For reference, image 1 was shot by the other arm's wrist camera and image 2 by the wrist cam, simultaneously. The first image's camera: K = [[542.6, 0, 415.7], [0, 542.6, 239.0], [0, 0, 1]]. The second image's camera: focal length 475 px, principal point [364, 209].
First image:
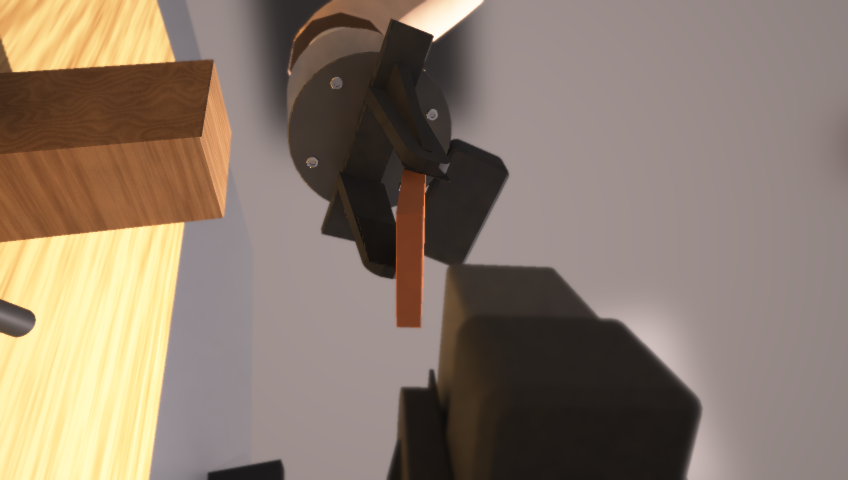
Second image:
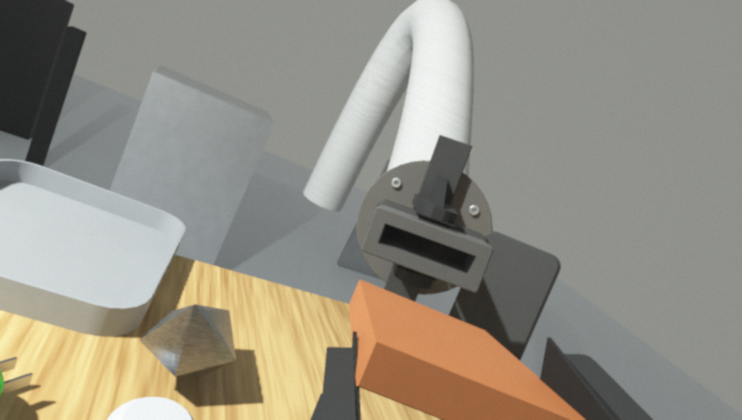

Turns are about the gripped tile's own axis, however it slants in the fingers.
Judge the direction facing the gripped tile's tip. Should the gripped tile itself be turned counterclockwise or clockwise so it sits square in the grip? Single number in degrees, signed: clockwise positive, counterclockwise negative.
20.0
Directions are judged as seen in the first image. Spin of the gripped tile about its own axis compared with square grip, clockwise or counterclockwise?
counterclockwise
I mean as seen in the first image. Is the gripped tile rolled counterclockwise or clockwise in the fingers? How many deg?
20.0° counterclockwise
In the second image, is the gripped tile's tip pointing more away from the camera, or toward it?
away
